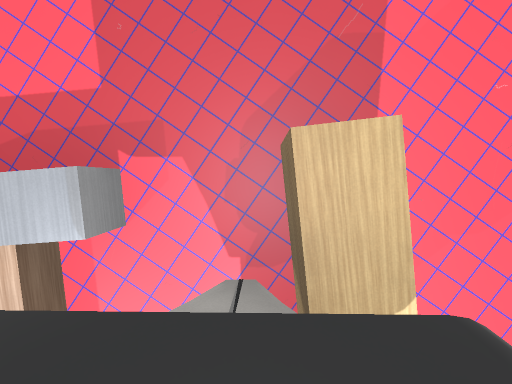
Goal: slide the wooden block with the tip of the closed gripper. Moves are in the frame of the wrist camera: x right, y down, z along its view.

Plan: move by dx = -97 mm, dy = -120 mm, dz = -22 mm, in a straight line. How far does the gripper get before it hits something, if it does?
All the way

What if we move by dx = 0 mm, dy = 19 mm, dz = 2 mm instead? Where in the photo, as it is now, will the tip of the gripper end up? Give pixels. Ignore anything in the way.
(241, 319)

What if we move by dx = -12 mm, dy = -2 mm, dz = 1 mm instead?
(217, 279)

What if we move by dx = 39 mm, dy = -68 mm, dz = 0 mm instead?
(318, 150)
